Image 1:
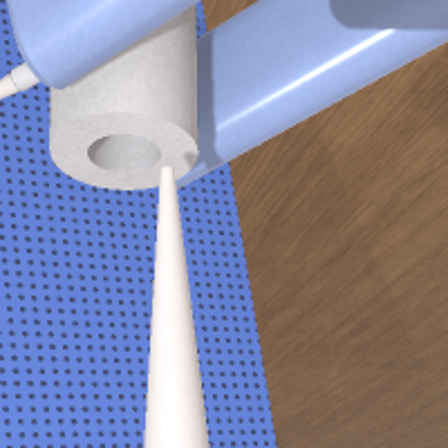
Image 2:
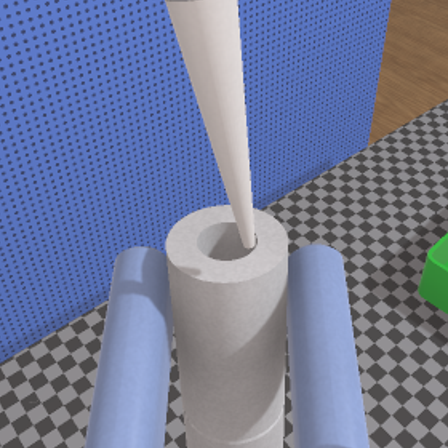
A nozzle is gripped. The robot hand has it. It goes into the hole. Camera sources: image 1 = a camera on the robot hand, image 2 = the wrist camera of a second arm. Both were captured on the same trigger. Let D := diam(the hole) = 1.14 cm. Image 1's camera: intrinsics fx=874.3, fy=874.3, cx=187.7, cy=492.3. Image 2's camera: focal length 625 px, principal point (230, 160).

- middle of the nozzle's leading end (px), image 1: (167, 169)
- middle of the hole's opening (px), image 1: (124, 154)
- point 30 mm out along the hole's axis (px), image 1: (124, 341)
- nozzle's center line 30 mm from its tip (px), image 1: (174, 377)
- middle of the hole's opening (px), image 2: (227, 240)
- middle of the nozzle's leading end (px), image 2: (249, 244)
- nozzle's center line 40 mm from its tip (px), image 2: (203, 9)
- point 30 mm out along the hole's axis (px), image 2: (221, 94)
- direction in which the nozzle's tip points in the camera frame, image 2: [0.17, 0.87, 0.47]
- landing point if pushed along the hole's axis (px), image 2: (250, 276)
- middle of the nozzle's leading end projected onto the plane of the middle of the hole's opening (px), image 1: (167, 123)

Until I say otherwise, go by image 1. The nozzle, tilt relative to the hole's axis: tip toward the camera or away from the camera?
toward

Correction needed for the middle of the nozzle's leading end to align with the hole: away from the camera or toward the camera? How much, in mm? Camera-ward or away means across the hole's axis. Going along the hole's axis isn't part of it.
away, 8.7 mm

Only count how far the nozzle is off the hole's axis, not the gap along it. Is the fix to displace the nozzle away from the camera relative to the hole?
Yes

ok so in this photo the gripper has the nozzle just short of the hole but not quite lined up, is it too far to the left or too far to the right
too far to the right

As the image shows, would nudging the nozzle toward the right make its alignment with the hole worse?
Yes
